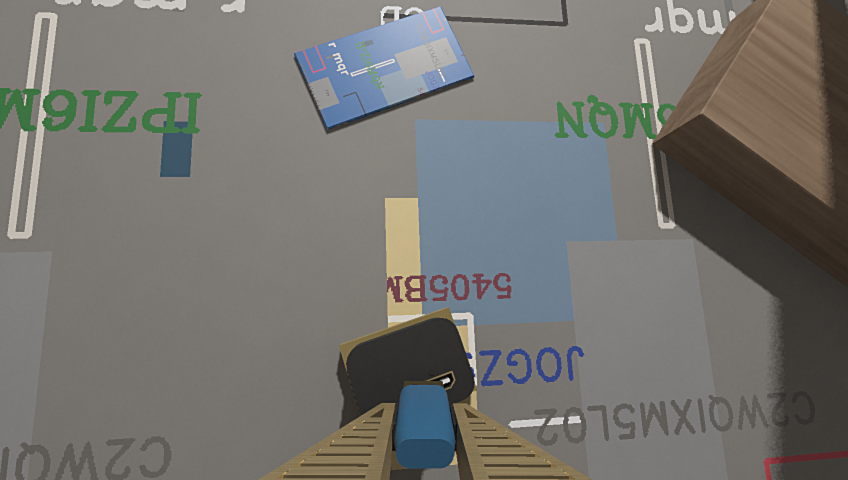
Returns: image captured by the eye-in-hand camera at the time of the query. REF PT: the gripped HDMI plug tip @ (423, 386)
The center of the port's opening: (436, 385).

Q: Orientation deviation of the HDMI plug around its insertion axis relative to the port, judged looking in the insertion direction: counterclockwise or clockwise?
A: clockwise
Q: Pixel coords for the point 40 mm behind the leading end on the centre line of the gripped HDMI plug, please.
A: (424, 440)
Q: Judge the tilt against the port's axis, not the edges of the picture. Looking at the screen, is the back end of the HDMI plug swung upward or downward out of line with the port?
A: downward
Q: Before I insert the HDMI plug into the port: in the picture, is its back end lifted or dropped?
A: Dropped
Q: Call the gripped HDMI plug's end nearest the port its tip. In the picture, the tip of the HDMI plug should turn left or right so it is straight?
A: left
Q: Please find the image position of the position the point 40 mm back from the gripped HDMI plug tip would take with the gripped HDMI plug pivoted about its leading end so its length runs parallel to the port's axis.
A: (439, 414)
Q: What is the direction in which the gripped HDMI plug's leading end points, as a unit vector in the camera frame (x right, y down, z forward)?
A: [-0.01, -0.01, 1.00]
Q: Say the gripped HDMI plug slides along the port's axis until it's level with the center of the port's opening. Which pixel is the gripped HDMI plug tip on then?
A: (421, 383)
